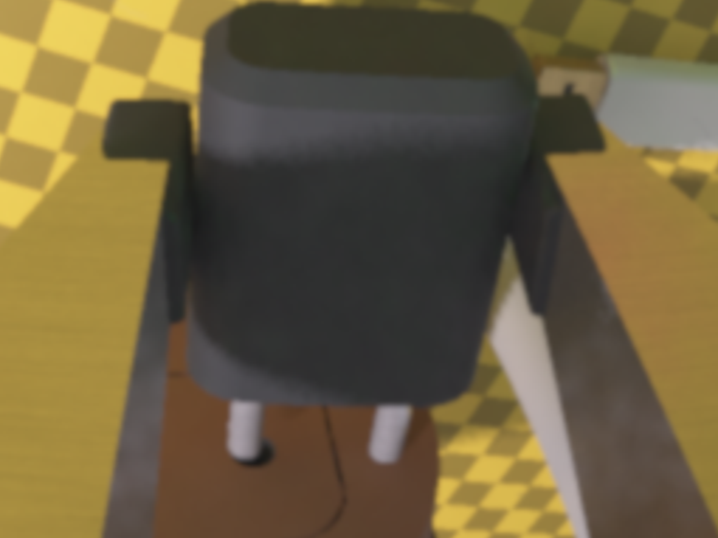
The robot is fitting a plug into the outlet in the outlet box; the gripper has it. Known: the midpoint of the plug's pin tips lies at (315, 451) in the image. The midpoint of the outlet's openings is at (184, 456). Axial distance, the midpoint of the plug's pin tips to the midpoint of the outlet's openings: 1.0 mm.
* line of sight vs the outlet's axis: 39°
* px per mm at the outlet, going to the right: 7.4
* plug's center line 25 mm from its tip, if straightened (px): (319, 324)
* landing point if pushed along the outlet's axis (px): (315, 455)

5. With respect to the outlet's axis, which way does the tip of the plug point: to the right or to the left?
left

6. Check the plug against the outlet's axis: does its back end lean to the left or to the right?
right

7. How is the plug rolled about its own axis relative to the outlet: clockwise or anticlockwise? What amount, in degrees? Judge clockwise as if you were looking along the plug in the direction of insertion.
7° clockwise

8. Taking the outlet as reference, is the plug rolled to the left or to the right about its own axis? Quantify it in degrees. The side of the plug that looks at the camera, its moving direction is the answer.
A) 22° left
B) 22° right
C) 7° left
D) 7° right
C
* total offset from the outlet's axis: 17.7 mm
